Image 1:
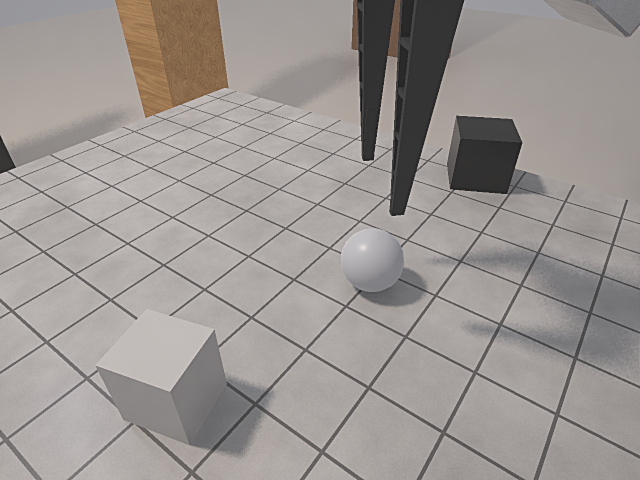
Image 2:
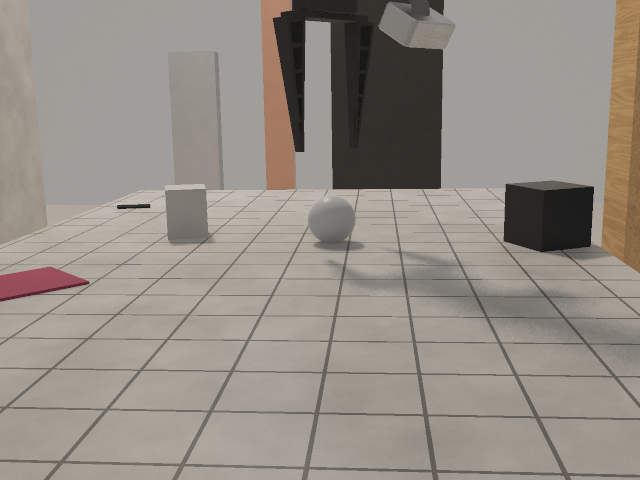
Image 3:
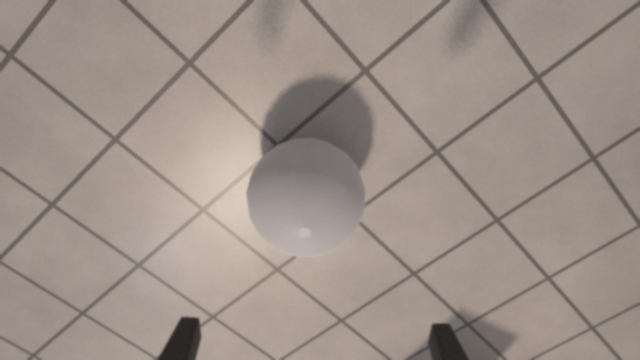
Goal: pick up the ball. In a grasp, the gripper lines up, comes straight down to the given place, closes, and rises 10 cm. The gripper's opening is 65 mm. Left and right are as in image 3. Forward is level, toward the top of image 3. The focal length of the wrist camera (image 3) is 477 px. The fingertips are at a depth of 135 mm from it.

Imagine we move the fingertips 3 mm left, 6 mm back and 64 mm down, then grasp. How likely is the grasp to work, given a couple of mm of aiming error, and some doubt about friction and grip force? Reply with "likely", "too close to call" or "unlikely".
likely

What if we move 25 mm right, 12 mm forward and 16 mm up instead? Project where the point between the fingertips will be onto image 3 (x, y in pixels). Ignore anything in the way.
(416, 346)

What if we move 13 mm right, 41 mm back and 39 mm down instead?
(350, 326)

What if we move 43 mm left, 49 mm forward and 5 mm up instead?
(122, 192)

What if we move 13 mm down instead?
(315, 297)
